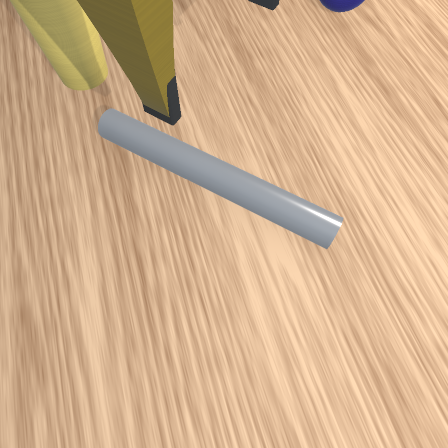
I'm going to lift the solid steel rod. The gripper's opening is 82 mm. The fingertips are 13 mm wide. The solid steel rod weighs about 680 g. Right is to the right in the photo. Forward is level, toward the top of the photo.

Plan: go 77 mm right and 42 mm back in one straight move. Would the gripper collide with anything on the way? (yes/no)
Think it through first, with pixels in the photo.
Path of the gripper's tip: (218, 52) to (399, 124)
Height above the table: 112 mm to 112 mm
Nothing is in the way.
Answer: no
